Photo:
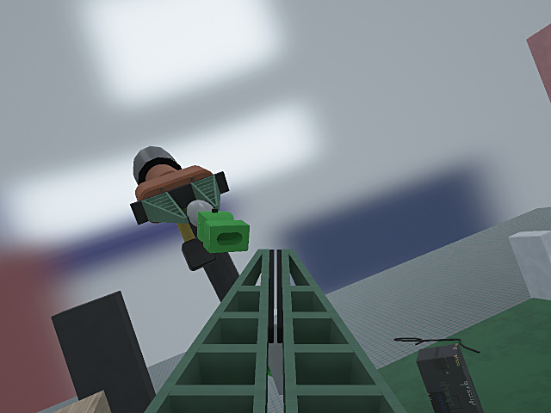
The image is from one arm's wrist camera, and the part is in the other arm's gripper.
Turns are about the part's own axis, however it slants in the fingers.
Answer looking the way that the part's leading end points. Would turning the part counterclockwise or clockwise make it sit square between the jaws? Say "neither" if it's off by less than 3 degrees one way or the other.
Clockwise

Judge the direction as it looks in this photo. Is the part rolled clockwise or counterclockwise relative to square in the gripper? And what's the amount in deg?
Clockwise, 21 degrees
